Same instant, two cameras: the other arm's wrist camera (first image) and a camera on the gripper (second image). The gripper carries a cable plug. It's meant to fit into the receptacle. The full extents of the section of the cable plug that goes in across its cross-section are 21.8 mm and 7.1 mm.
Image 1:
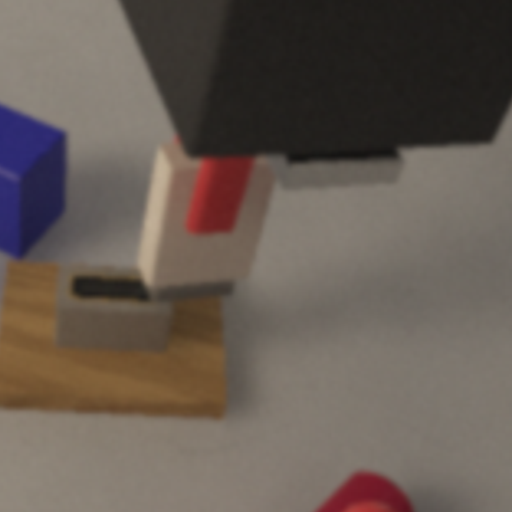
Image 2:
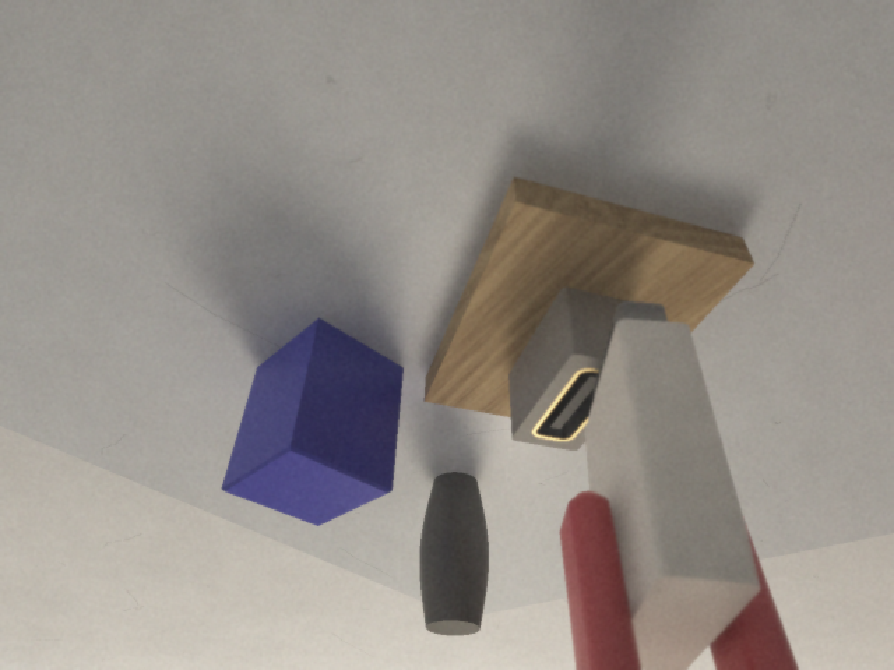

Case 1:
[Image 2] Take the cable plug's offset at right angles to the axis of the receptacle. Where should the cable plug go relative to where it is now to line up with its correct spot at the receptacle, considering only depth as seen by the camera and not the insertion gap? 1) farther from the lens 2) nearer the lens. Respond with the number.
1

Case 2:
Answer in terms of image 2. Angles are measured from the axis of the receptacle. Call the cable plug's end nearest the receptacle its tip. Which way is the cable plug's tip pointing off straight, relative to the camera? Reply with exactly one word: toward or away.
away

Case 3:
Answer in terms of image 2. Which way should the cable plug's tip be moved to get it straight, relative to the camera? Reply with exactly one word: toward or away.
toward

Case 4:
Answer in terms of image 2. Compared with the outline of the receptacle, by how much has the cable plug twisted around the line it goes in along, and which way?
Anticlockwise, 16°.

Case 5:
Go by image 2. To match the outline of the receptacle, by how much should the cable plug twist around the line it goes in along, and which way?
Clockwise, 16°.

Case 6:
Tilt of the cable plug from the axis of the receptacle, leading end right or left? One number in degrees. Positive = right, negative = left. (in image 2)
2

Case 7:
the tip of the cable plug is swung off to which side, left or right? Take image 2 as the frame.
right

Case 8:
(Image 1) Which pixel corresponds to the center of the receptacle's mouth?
[115, 288]

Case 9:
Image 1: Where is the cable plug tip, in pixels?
[189, 289]

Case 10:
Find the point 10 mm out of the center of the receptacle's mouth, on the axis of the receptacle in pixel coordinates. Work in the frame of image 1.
[117, 261]

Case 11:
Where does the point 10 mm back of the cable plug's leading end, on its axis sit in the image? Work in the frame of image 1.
[196, 260]

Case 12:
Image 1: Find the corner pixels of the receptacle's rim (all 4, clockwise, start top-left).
[71, 275], [159, 279], [158, 302], [69, 297]

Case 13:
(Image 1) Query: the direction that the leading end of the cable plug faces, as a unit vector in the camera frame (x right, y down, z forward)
[-0.15, 0.76, 0.63]

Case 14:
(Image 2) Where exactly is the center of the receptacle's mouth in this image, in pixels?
[574, 407]

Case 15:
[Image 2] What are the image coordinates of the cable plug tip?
[626, 351]

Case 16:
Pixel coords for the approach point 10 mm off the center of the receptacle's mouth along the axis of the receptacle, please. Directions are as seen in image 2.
[581, 455]

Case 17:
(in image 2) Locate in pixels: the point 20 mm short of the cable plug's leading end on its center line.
[643, 455]

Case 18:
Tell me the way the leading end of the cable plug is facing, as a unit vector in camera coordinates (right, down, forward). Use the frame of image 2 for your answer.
[0.09, -0.70, 0.71]

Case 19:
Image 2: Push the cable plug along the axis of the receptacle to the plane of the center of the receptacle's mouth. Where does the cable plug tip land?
[625, 346]

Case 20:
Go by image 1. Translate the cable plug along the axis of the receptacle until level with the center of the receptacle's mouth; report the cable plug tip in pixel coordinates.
[189, 292]
